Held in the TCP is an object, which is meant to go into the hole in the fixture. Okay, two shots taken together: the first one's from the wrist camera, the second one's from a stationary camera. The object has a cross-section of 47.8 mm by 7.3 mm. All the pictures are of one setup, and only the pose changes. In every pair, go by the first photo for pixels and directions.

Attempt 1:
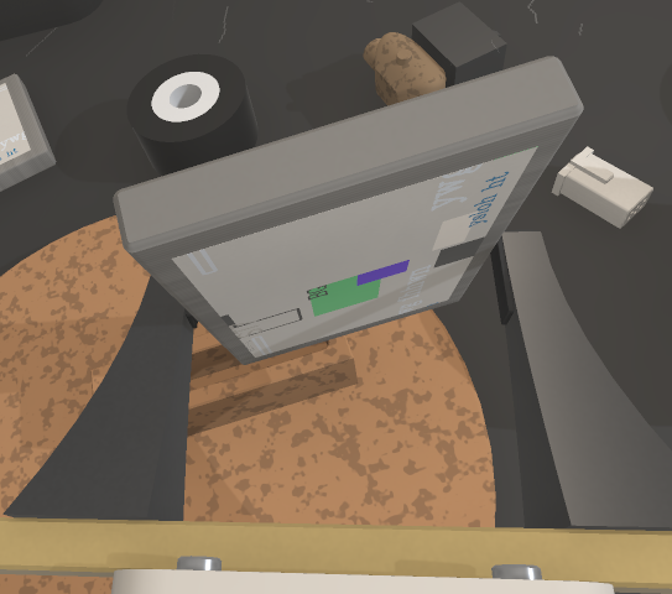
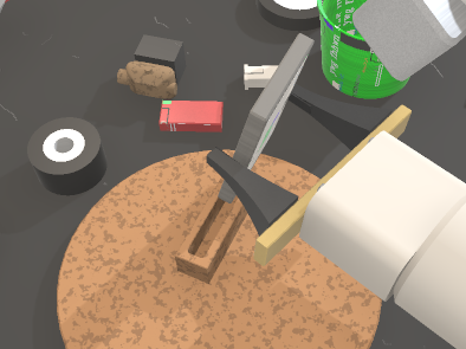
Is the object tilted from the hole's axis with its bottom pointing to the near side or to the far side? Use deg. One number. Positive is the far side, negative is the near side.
14
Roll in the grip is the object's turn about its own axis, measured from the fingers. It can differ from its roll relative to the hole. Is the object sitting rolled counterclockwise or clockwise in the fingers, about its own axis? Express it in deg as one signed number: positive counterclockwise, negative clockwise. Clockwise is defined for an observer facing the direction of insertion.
16
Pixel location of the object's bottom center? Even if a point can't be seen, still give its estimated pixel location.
(345, 317)
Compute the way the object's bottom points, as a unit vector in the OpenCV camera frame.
[0.11, 0.27, 0.96]

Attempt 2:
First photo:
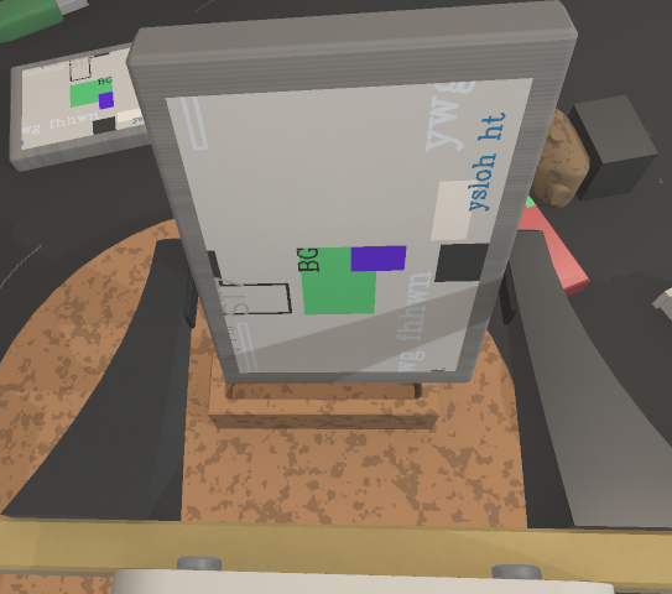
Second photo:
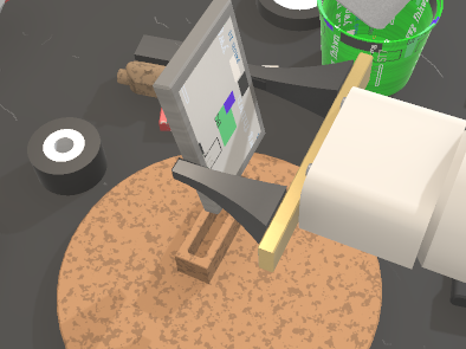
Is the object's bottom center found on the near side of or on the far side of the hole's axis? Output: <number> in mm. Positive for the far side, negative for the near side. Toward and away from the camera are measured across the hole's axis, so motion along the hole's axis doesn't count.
-7.5
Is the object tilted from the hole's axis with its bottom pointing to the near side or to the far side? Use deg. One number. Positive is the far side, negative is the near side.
-12
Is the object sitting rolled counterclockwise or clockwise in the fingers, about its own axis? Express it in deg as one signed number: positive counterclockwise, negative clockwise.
0
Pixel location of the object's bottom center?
(345, 369)
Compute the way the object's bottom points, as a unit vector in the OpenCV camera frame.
[0.09, 0.62, 0.78]

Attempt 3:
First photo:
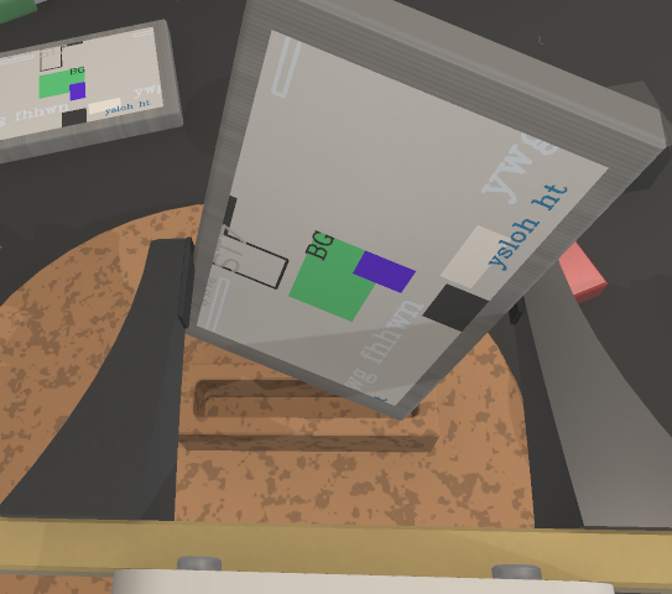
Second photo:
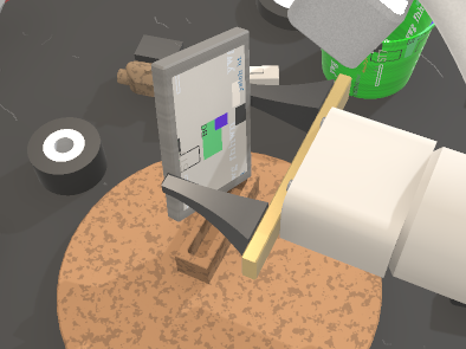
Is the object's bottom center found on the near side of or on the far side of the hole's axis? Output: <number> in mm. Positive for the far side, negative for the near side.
2.4
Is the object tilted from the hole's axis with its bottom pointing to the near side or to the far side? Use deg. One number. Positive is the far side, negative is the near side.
-6
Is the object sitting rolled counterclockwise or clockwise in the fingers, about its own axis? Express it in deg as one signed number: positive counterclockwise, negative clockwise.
-15
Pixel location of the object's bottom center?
(294, 363)
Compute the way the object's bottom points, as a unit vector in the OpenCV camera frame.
[-0.24, 0.58, 0.78]

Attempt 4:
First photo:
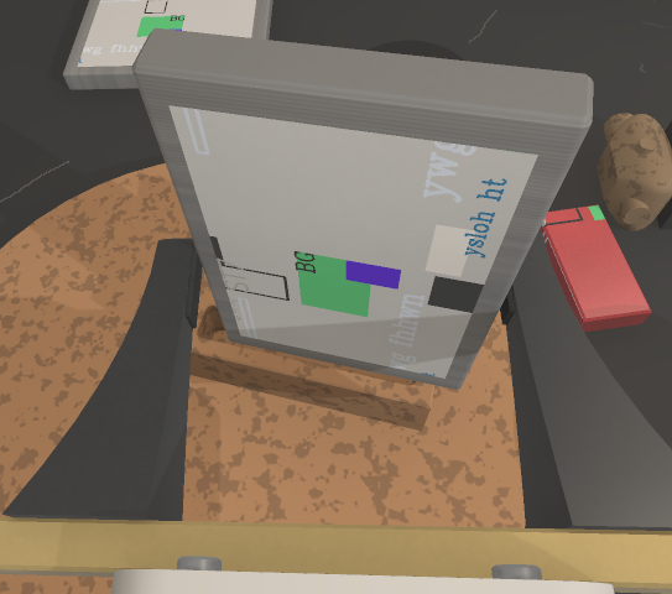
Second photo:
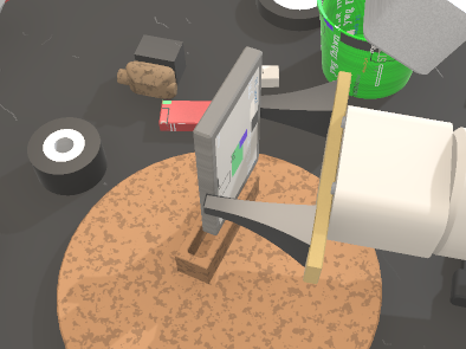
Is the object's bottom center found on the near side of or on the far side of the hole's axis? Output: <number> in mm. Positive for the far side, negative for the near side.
-5.0
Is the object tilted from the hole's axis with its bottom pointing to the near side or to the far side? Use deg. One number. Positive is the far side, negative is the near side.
1
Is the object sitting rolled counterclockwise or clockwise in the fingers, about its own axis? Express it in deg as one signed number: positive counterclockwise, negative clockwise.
-13
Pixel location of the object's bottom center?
(343, 350)
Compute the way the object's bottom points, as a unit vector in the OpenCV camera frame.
[0.08, 0.49, 0.87]
